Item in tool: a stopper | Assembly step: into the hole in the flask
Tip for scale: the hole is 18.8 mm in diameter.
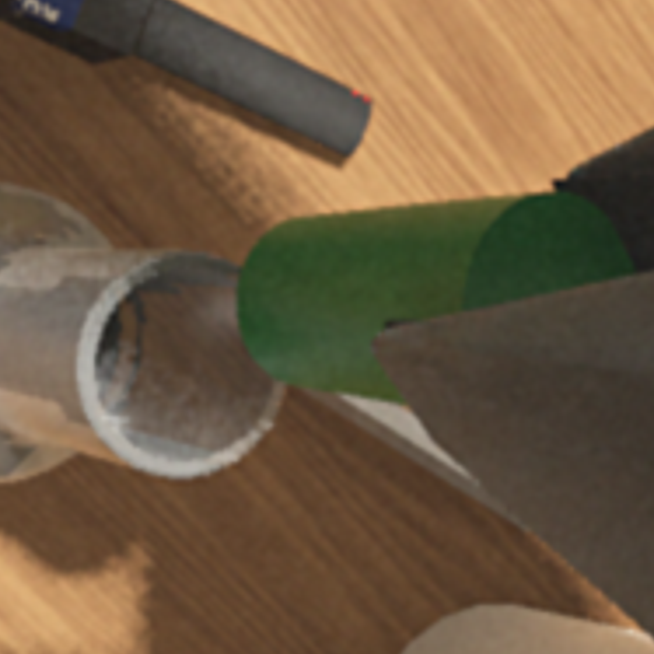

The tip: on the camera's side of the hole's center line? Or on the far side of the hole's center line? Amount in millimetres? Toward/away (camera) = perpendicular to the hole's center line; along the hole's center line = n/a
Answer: 9.0 mm to the far side
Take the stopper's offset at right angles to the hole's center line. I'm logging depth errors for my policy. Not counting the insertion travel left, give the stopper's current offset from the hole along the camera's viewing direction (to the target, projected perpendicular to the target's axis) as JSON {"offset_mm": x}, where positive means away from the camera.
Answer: {"offset_mm": 9.0}
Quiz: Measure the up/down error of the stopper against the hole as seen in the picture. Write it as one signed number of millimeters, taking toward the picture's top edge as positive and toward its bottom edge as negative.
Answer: +7.3 mm
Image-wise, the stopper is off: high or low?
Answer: High
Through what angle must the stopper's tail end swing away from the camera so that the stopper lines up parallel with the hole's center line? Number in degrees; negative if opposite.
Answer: -6
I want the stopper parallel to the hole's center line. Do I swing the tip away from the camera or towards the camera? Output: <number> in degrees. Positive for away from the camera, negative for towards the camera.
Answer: 6
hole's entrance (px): [188, 364]
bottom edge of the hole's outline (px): [177, 461]
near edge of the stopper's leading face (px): [236, 291]
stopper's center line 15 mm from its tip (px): [403, 304]
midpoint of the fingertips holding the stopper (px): [503, 299]
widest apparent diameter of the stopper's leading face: 171 px
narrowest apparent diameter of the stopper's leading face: 143 px
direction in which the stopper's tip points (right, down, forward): [-0.65, -0.01, 0.76]
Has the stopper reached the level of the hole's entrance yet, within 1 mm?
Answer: no
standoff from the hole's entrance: 6.2 mm
